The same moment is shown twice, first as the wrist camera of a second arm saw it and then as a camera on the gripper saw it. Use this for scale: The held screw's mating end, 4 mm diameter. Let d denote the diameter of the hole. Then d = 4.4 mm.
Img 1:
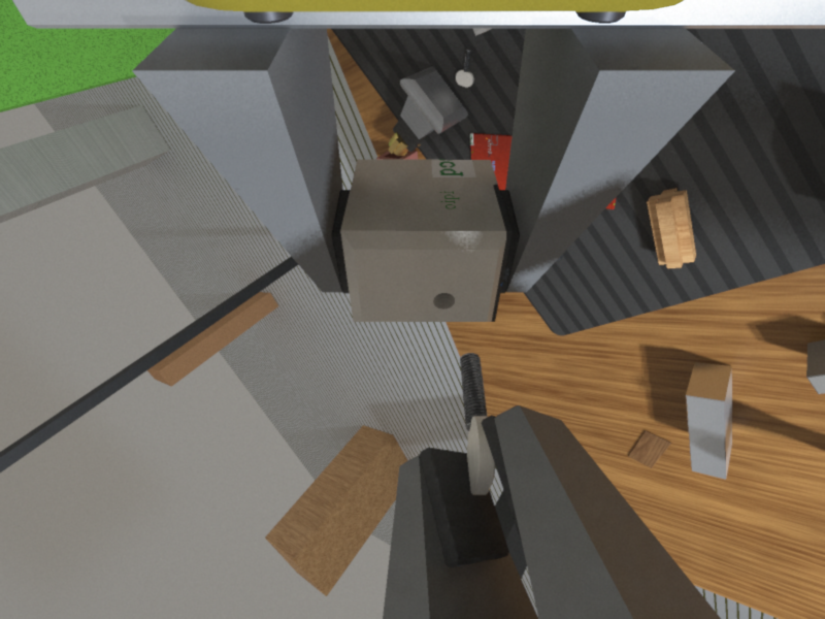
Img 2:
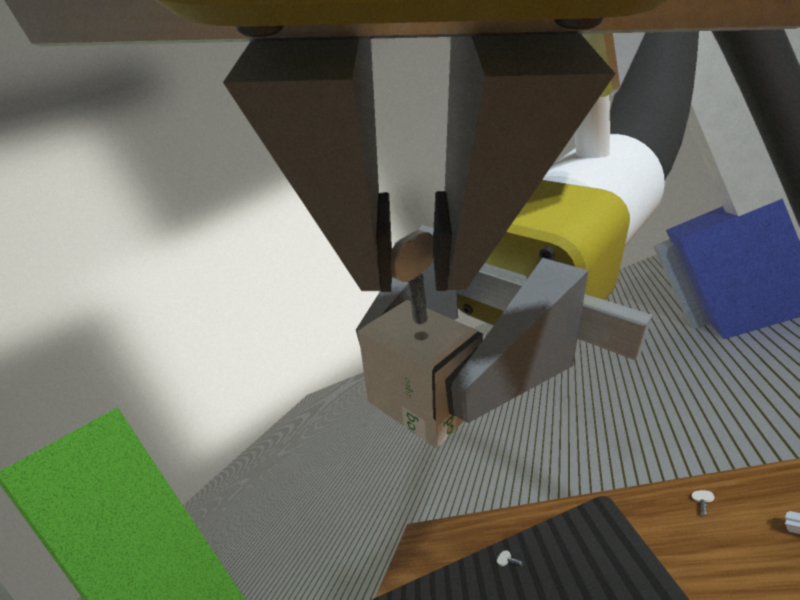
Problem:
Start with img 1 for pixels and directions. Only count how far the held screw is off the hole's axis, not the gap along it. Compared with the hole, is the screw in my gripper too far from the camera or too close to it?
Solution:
It's too far from the camera.
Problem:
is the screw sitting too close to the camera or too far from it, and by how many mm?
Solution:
too far from the camera, 6.0 mm
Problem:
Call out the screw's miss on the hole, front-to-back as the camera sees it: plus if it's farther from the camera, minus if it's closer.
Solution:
+6.0 mm
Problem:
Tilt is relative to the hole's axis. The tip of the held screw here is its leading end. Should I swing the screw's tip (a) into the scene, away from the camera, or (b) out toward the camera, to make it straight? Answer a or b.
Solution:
a
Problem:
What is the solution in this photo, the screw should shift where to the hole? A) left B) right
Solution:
A
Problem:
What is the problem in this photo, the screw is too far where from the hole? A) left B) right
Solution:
B
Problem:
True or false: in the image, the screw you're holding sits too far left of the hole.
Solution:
False
